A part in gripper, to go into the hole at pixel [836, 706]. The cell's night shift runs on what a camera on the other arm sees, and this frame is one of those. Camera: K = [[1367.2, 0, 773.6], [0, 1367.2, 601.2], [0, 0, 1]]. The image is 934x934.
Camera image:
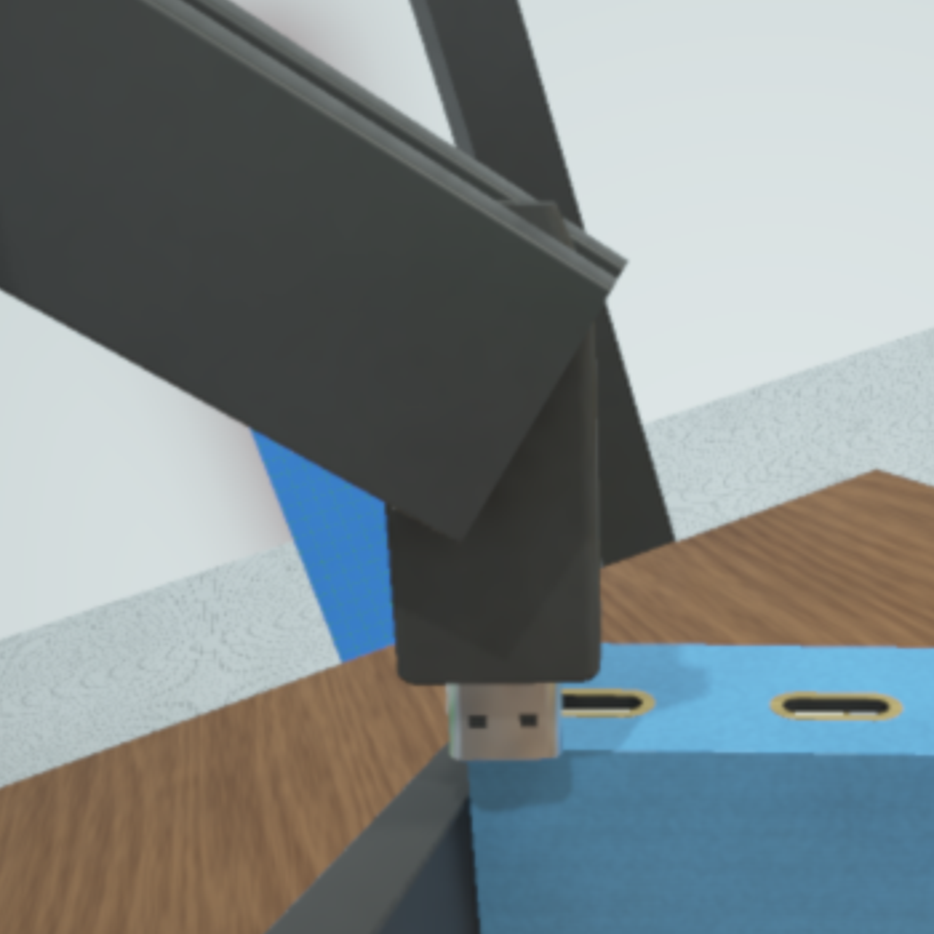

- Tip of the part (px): (507, 754)
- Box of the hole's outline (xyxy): [782, 697, 890, 715]
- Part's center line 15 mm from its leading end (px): (497, 562)
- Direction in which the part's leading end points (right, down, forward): [-0.02, 0.94, 0.33]
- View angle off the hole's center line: 63°
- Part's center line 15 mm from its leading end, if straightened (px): (494, 566)

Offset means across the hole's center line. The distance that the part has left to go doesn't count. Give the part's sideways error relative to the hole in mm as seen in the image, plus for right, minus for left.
-25.5 mm

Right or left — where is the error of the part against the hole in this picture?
Left

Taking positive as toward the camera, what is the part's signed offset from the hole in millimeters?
+7.7 mm

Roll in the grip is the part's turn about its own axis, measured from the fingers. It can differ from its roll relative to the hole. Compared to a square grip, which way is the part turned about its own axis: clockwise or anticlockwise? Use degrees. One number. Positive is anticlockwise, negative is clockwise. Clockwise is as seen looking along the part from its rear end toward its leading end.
3

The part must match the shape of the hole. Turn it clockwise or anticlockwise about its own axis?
Clockwise

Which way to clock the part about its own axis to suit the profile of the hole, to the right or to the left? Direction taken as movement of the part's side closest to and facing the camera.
Left

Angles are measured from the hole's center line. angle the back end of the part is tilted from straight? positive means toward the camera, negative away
-3°

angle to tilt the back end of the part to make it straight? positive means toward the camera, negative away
+3°

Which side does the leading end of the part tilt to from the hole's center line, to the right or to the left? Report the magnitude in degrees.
0°

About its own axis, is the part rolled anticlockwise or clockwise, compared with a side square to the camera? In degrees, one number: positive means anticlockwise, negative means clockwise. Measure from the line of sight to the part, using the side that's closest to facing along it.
-6
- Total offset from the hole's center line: 26.7 mm
